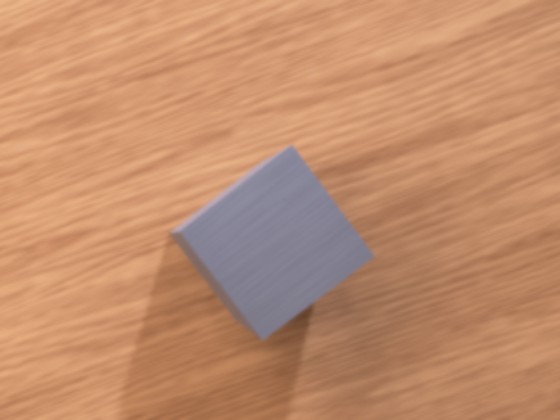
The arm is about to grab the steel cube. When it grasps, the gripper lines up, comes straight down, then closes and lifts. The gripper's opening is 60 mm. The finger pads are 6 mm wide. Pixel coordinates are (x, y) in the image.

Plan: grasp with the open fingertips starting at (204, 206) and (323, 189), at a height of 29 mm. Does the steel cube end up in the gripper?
No
